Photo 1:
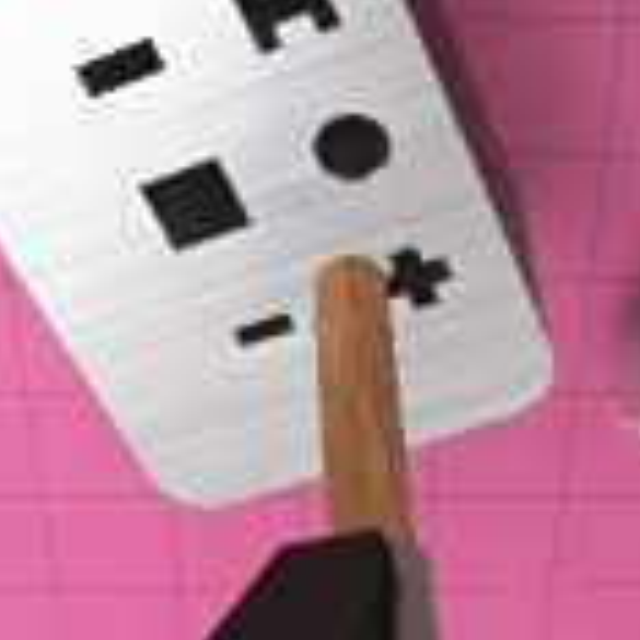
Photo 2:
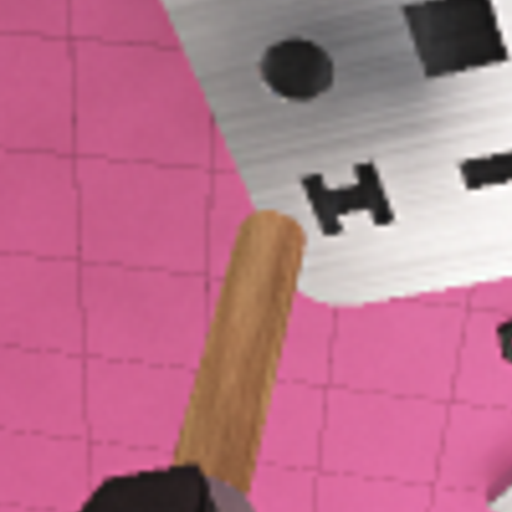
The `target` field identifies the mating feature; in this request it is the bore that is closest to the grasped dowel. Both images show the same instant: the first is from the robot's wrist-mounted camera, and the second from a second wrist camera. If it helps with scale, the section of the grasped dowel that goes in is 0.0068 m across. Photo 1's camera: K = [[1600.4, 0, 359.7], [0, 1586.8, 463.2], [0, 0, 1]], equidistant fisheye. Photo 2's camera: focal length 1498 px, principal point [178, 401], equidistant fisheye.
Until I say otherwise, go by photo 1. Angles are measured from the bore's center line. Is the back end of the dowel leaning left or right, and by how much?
Right, 2°

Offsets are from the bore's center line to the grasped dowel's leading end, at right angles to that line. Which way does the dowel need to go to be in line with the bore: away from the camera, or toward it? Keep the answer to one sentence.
It needs to go away from the camera.

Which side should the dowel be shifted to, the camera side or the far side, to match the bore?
The far side, 2 mm.
